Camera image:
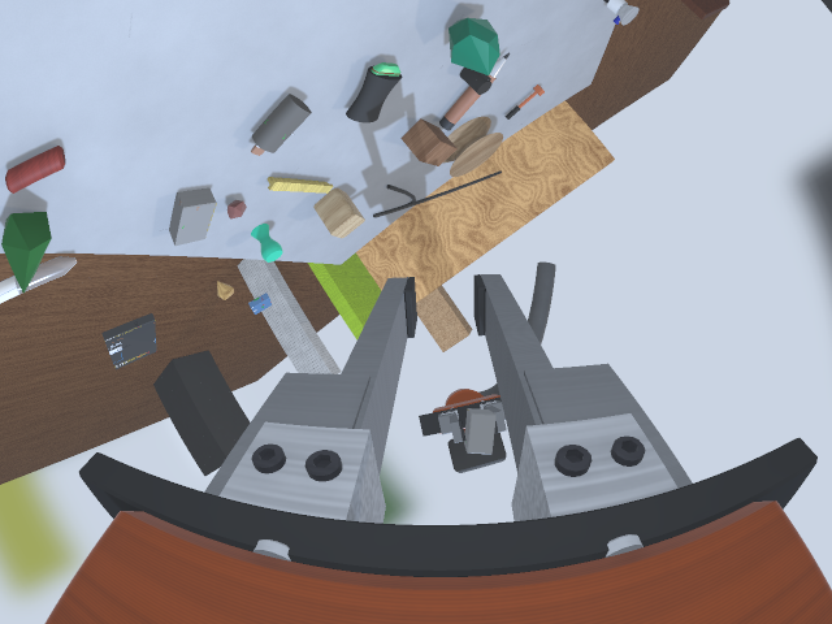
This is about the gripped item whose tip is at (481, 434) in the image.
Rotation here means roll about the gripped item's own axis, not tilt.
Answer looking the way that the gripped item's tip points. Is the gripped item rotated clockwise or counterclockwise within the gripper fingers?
counterclockwise
